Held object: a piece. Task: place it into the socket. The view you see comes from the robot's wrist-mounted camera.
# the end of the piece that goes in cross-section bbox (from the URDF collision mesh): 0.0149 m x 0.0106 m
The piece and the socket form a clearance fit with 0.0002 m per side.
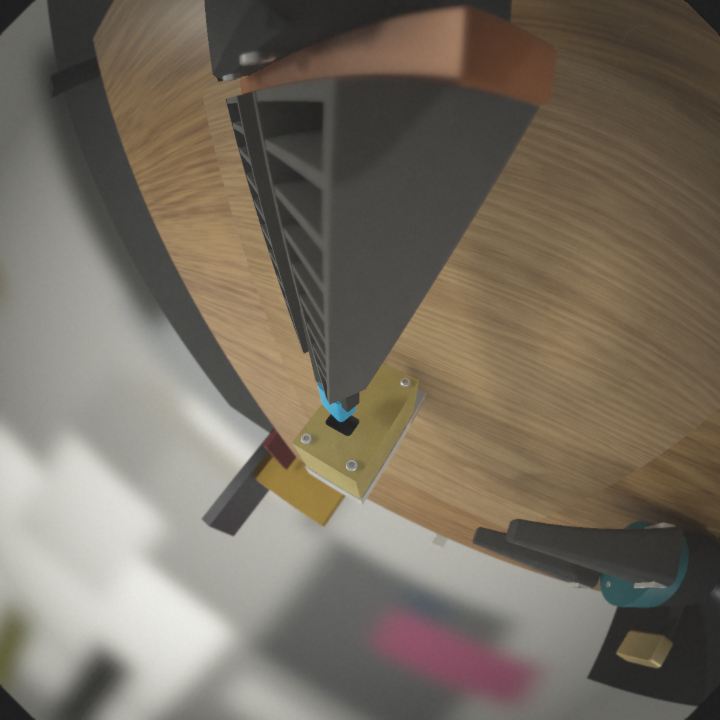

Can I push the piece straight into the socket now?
No. Swing the piece's back end 2.4° left and 2.5° away from the camera, pivoting on its tip. Turn it 15.6° counterclockwise, as seen from its back end. Shift the piece 3 mm toward the camera. Then push it straight in.

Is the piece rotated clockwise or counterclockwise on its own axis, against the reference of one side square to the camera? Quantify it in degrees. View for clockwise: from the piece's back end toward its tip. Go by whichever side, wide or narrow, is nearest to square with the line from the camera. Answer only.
counterclockwise, 33.5°

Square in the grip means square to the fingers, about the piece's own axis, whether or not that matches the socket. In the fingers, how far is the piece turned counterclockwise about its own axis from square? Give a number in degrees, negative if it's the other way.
16.0
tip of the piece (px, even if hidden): (339, 406)
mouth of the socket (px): (342, 421)
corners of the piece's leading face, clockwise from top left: (321, 403), (337, 391), (357, 410), (340, 423)
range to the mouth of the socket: 15.1 cm
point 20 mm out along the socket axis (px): (337, 401)
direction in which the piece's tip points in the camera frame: [0.01, 0.61, 0.79]
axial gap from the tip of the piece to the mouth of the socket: 11 mm
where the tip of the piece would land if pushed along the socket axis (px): (341, 417)
